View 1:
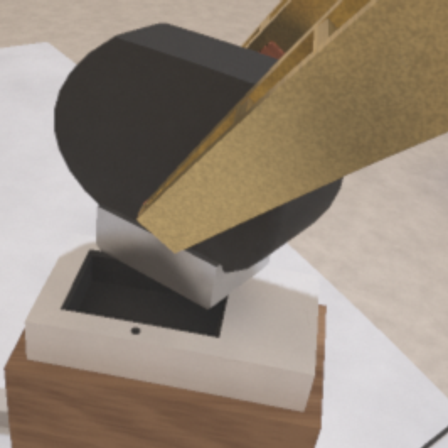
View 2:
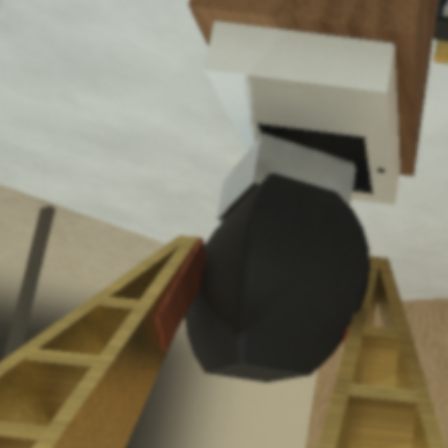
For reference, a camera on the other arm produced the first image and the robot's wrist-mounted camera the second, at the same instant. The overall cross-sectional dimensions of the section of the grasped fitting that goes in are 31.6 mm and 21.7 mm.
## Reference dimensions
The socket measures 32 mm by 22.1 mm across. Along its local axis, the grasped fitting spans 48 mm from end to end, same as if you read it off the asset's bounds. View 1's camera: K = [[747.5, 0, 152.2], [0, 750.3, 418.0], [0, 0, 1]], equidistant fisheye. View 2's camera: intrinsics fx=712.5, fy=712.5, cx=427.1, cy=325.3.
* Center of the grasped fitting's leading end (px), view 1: [181, 258]
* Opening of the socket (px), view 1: [150, 290]
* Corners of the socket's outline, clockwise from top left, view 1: [92, 251], [228, 275], [215, 334], [65, 307]
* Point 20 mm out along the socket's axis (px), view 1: [156, 211]
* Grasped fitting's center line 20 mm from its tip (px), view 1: [190, 179]
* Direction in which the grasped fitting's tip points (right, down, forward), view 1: [-0.07, 0.68, 0.73]
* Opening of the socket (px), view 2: [320, 162]
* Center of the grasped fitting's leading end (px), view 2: [286, 169]
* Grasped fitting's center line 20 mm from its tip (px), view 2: [273, 251]
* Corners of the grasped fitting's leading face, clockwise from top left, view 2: [262, 133], [352, 162], [306, 199], [226, 176]
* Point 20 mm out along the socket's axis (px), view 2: [307, 240]
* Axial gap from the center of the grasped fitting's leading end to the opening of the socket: 5.3 mm
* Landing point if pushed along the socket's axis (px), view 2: [290, 149]
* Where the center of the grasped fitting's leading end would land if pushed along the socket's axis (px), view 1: [179, 278]
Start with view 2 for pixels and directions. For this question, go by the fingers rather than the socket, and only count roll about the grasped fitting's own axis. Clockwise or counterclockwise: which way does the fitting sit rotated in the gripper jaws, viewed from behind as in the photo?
Clockwise
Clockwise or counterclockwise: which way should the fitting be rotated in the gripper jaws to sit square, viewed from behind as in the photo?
Counterclockwise
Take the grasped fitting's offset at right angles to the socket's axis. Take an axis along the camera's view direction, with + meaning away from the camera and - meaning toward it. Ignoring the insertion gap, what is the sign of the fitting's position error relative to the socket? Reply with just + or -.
-
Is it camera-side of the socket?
Yes.
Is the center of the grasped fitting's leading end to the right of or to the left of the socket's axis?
Left
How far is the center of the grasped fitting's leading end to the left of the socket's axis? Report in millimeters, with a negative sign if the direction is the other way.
7.5
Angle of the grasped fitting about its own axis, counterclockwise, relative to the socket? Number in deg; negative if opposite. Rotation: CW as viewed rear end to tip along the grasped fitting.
-29
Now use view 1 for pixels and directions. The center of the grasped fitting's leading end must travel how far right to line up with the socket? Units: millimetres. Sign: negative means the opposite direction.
-6.2
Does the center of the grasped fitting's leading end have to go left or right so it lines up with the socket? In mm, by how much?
6.2 mm left
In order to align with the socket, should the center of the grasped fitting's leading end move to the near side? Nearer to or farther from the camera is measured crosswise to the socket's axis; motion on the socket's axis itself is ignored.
Yes
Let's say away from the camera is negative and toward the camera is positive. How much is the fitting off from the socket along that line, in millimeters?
-5.7 mm
